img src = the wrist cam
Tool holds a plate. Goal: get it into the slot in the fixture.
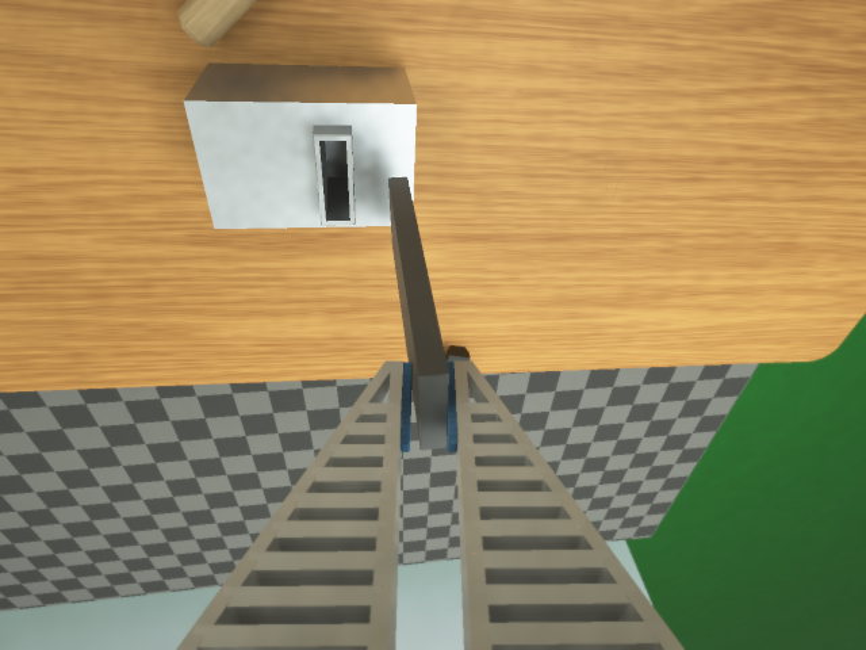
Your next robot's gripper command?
Turn the plate 3.5° clockwise, as seen from its rear end. Shift the plate 0.0222 m to the left and 0.0106 m toward the viewer. Then push it straight in.

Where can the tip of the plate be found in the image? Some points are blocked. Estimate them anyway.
(399, 212)

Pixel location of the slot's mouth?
(335, 182)

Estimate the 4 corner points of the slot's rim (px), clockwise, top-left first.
(319, 140), (346, 140), (350, 220), (325, 221)

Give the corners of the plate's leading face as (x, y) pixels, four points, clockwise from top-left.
(388, 177), (407, 176), (409, 244), (392, 245)

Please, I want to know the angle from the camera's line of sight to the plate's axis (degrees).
31.1

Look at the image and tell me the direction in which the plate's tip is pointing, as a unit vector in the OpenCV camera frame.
[-0.13, -0.68, 0.73]

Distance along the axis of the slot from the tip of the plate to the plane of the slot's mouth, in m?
0.0055 m

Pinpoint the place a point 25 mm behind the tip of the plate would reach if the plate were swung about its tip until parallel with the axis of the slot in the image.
(405, 249)

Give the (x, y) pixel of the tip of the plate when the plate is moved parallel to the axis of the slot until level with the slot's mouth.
(398, 205)

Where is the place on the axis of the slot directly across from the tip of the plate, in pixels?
(335, 189)

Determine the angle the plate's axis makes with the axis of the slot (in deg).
1.9
